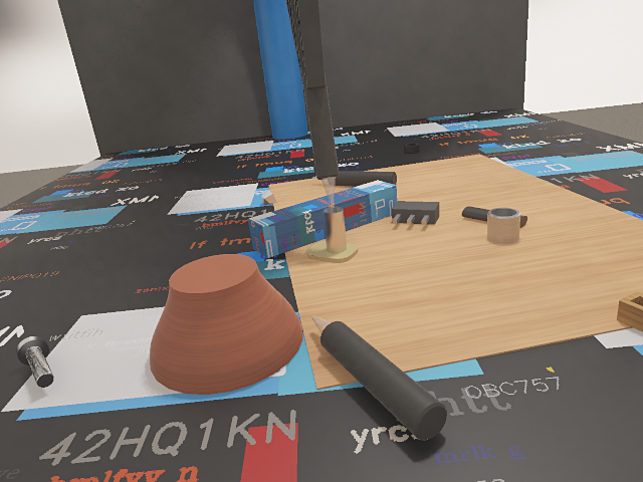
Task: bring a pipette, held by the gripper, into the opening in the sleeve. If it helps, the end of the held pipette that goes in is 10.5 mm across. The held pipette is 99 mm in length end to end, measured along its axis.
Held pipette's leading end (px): (332, 208)
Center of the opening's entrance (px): (332, 210)
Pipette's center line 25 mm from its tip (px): (327, 174)
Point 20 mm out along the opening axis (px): (330, 184)
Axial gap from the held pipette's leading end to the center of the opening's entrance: 3 mm
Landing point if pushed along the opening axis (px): (332, 211)
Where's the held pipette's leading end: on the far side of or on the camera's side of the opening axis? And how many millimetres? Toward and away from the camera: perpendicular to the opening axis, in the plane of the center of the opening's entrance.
Can't tell exactly from this view: somewhere between 12 mm to the camera's side and 2 mm to the camera's side. A closer look or another angle would help.
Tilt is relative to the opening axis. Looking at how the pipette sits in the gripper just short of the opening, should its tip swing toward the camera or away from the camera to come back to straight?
Its tip should swing 20° away from the camera.
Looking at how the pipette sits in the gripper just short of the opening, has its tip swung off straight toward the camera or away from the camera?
Its tip has swung 20° toward the camera.
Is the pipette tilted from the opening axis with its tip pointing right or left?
Right
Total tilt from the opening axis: 20°
